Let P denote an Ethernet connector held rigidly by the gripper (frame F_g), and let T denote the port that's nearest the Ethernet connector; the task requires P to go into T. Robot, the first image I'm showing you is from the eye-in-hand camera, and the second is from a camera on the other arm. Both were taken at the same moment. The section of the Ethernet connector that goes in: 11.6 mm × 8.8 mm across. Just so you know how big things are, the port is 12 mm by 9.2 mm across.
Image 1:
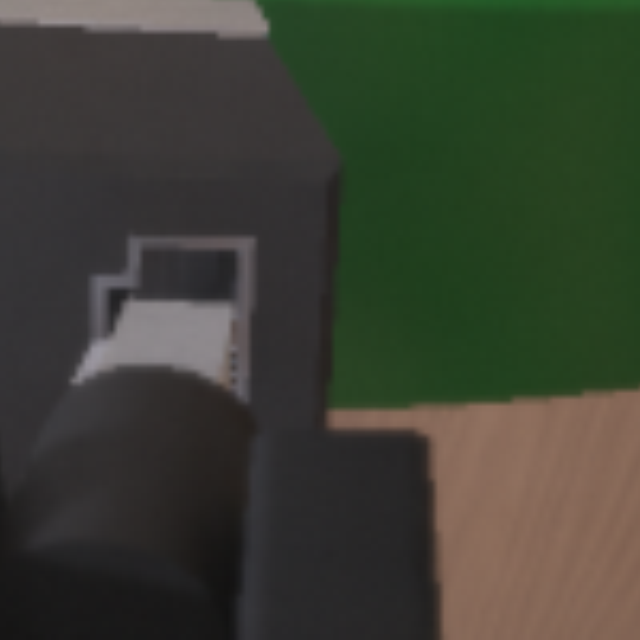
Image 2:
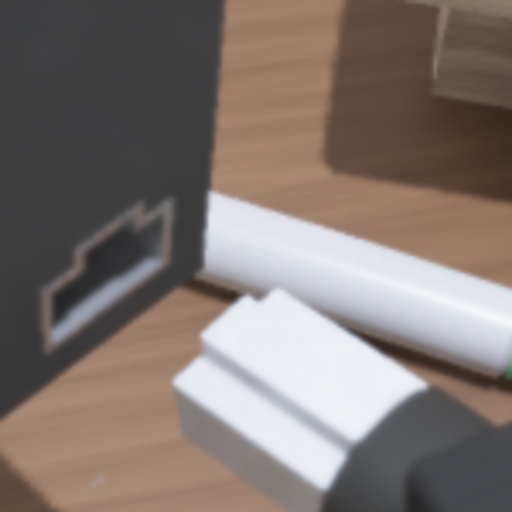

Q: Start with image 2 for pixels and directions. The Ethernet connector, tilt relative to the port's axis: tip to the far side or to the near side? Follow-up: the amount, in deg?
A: Far side, 7°
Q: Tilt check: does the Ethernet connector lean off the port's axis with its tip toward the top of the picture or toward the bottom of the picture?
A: Down
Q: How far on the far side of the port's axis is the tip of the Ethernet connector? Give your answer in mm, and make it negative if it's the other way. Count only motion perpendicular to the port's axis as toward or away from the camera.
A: -0.9
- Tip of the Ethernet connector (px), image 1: [181, 381]
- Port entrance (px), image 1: [187, 322]
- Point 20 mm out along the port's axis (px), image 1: [215, 442]
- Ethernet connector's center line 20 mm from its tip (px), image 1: [145, 508]
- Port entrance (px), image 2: [107, 277]
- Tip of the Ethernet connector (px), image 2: [227, 360]
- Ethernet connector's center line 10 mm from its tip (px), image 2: [326, 428]
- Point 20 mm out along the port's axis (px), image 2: [287, 439]
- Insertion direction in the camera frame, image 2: [-0.64, -0.64, 0.42]
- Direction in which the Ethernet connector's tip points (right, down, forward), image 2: [-0.66, -0.52, 0.55]
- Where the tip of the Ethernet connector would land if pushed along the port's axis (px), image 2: [115, 260]
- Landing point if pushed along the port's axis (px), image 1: [167, 311]
